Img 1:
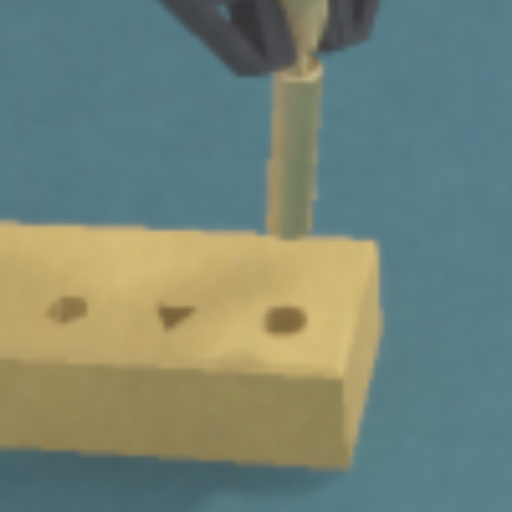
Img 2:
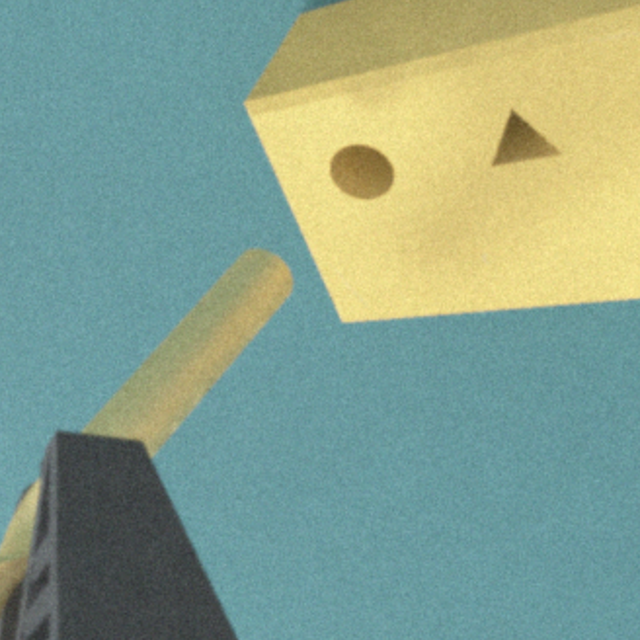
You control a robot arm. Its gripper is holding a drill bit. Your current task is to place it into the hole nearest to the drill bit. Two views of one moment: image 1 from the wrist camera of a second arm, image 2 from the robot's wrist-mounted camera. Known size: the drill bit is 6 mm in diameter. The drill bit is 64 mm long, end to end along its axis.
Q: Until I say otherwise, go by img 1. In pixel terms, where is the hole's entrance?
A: [283, 321]

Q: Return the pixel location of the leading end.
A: [289, 228]

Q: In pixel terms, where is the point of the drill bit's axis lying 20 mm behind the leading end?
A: [296, 116]

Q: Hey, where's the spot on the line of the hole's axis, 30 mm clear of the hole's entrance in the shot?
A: [269, 146]

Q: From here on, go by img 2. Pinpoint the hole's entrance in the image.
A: [361, 172]

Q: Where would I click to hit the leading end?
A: [268, 271]

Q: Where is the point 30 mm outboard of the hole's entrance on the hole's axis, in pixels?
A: [258, 375]

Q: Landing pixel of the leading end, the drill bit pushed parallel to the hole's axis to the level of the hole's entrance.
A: [330, 155]

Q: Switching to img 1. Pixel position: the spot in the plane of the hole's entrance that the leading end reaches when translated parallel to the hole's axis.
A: [297, 334]

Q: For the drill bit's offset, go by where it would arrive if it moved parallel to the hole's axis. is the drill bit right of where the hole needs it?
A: yes

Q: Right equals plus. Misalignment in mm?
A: 2 mm

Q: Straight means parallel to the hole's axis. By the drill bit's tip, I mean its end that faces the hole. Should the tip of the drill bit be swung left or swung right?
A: It should be swung right.

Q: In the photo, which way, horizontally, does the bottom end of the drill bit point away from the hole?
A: Left

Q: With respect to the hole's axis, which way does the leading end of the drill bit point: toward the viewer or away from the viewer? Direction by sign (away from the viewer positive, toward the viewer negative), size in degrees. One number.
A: 8.0

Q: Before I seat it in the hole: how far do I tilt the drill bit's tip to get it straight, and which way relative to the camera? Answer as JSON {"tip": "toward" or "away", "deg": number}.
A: {"tip": "toward", "deg": 8.0}

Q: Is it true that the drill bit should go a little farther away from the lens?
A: Yes

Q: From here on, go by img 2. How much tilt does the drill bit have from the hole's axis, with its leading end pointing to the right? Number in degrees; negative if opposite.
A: 9.7

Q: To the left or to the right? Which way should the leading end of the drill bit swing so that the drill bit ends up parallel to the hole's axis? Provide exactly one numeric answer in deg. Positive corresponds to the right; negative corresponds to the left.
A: -9.7
